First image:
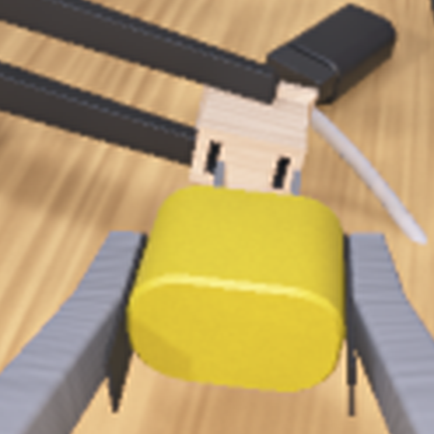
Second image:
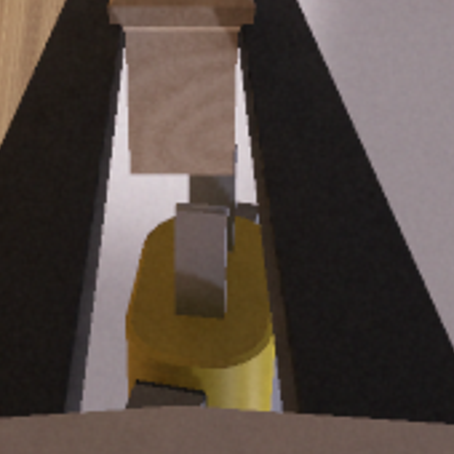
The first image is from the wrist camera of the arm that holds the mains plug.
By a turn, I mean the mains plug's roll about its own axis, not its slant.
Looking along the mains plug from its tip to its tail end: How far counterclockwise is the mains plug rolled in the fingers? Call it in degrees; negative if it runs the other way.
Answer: 6

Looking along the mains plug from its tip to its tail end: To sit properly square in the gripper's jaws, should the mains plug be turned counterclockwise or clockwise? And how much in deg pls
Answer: Clockwise, 6°

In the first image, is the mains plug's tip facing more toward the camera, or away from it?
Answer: Away
